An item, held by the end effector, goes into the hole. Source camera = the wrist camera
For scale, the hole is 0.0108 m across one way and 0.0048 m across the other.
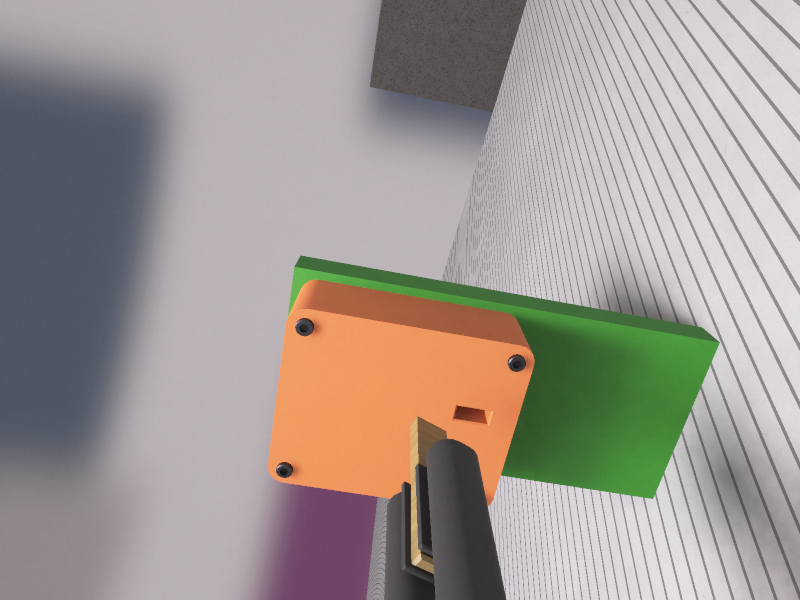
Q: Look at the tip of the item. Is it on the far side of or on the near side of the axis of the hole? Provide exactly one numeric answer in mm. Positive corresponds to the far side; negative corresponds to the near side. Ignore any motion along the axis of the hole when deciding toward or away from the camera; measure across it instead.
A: -10
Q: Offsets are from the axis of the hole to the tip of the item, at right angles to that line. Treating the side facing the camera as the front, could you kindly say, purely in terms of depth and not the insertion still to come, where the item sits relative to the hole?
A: In front of it
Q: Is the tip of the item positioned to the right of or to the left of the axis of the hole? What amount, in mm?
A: Left, 13 mm
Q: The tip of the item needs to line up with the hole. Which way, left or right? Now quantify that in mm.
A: Right, 13 mm
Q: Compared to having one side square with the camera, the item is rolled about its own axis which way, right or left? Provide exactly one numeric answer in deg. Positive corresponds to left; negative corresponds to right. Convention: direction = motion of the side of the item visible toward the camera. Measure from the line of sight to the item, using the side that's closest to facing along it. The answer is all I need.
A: -36
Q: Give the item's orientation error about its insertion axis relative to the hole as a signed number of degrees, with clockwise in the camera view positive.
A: 21°
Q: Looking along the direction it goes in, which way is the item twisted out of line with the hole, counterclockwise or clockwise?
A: It's twisted 21° clockwise out of line.
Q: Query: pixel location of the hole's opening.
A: (472, 415)
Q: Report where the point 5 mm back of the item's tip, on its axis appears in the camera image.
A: (429, 437)
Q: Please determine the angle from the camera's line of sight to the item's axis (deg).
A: 37 degrees
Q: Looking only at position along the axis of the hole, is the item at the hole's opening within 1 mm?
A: No
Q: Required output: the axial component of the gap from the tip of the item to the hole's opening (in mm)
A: 18 mm
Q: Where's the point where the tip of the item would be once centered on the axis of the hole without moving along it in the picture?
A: (480, 450)
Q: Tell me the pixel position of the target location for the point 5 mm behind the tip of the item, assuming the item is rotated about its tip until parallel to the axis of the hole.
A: (429, 437)
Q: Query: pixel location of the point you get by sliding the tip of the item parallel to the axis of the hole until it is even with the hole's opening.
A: (425, 393)
